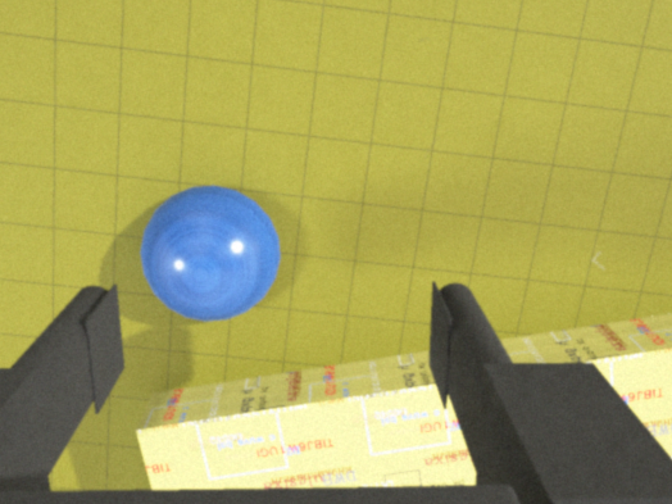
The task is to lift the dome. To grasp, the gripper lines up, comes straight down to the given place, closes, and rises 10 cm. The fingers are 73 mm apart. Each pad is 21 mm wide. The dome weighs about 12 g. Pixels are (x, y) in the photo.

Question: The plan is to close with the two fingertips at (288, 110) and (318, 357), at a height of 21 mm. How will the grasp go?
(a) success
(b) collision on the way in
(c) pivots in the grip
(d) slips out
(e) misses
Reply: e
